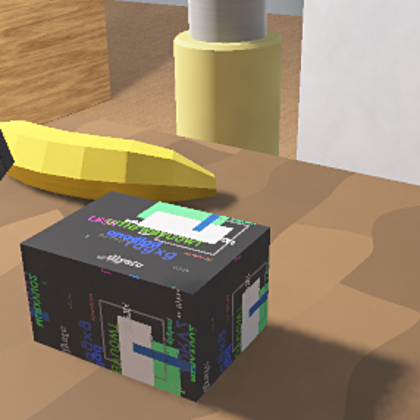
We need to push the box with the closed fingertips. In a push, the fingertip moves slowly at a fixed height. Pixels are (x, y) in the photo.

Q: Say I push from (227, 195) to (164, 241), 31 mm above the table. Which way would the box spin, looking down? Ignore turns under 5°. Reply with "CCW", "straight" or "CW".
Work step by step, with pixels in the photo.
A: In the photo, it goes mostly left.
The center of mass is at (149, 285). Projected to the push's height, it's at (147, 252).
The push's line passes through the center of mass.
Pushing left, through the center of mass, slides it with almost no turn.
Answer: straight
